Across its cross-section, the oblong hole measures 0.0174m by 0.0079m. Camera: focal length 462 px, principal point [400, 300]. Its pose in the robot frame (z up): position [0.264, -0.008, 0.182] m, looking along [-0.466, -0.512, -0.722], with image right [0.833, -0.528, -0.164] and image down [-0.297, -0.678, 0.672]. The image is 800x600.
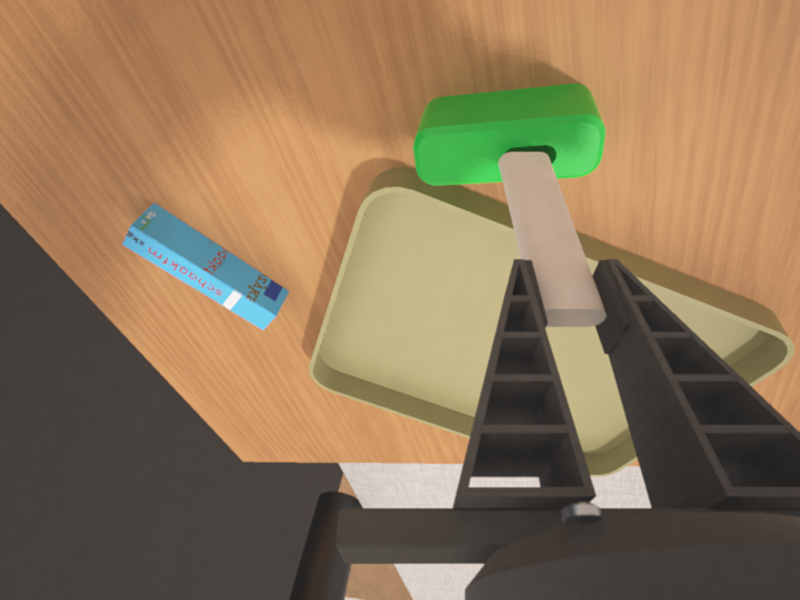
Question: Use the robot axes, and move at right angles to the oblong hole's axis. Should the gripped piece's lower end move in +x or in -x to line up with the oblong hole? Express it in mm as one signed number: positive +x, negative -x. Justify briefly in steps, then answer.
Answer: Move right ≈ 1.9 mm, along [0.95, -0.31, 0.00]
Move away from the camera ≈ 0.2 mm, along [-0.31, -0.95, 0.00]
x: 1.9 × 0.95 + 0.2 × -0.31 = 1.7 mm
So: +1.7
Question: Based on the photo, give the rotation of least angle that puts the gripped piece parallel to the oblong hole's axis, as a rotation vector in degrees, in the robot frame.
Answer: [-11, -4, 0]
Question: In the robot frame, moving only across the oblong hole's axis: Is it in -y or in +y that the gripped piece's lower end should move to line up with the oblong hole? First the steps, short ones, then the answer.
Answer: Move right ≈ 1.9 mm, along [0.95, -0.31, 0.00]
Move away from the camera ≈ 0.2 mm, along [-0.31, -0.95, 0.00]
y: 1.9 × -0.31 + 0.2 × -0.95 = -0.8 mm
So: -y
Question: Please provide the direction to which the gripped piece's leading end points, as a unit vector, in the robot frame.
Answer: [-0.07, 0.19, -0.98]
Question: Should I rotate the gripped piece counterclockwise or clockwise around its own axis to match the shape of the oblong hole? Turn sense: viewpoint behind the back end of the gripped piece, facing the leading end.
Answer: Counterclockwise
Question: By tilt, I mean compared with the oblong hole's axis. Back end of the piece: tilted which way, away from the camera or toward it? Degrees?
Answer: Away from the camera, 9°
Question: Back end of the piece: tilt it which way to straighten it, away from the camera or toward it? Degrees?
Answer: Toward the camera, 9°
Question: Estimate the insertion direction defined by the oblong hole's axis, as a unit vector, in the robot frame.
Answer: [0.00, 0.00, -1.00]
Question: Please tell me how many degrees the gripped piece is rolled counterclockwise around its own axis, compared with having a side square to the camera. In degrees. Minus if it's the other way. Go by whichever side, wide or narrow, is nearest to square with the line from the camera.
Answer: -25
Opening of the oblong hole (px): [529, 157]
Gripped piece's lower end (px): [523, 161]
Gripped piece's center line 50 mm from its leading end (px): [556, 271]
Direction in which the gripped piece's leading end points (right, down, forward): [0.00, -0.77, 0.64]
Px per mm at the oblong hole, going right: 3.1
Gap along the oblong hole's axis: 2.9 mm
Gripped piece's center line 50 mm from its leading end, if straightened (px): [529, 251]
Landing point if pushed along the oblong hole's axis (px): [523, 157]
